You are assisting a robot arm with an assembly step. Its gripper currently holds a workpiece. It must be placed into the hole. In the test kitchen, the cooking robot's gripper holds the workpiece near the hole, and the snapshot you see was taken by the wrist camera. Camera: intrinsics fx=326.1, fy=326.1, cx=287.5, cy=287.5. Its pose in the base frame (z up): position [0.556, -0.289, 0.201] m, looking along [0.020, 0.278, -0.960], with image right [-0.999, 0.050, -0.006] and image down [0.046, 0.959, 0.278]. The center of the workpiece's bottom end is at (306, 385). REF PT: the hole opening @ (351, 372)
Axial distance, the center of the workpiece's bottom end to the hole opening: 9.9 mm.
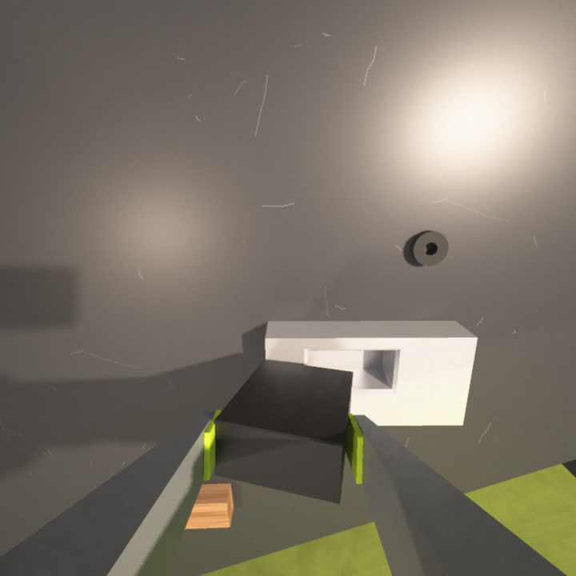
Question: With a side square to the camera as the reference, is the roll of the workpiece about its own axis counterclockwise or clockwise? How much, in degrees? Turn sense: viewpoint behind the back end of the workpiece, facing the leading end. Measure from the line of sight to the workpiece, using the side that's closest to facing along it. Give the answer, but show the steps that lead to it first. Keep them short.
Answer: Across its leading end, its midline runs from (264, 379) to (350, 392)
Square to the camera, that would run from (267, 367) to (347, 404)
So it's rolled about 18° counterclockwise
Final answer: counterclockwise, 18 deg
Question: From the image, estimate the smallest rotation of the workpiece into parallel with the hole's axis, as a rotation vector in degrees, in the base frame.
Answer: [-7, -13, 0]
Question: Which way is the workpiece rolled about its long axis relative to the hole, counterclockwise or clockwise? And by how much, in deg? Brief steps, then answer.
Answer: Across its leading end, its midline runs from (264, 379) to (350, 392)
Matched to the hole, that would run from (264, 380) to (350, 390)
So it's rolled about 2° clockwise
Final answer: clockwise, 2 deg
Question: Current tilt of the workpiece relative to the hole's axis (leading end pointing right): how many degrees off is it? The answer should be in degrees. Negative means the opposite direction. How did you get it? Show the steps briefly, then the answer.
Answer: Leading end at (306, 385)
50 mm back along its center line: (284, 438)
If it were straight, that would be at (312, 451)
The difference has a component of 24.2 px left
At about 2.32 px/mm, that's 24.2 / 2.32 = 10.4 mm
Its back end leans asin(10.4 / 50) = 12° that way, so its leading end points right
Final answer: 12
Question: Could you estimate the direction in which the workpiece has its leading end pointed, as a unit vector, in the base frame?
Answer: [-0.23, 0.11, -0.97]
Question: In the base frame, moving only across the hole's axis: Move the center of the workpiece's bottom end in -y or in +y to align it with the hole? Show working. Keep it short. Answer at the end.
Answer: Move right ≈ 27.3 mm, along [-0.99, -0.17, 0.00]
Move away from the camera ≈ 3.1 mm, along [-0.17, 0.99, 0.00]
y: 27.3 × -0.17 + 3.1 × 0.99 = -1.6 mm
Final answer: -y
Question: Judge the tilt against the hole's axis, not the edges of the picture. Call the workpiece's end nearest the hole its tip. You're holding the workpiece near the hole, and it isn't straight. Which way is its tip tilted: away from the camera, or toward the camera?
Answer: away
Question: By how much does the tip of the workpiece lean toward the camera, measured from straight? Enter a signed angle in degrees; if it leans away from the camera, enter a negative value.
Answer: -9°
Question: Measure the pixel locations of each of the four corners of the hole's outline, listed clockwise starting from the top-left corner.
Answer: (307, 352), (396, 352), (393, 391), (307, 391)
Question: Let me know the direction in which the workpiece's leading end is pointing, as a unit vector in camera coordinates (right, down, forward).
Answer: [0.24, -0.17, 0.96]
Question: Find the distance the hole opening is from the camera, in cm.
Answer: 20.6 cm
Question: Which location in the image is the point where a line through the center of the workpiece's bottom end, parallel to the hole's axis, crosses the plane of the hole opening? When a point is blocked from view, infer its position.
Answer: (305, 376)
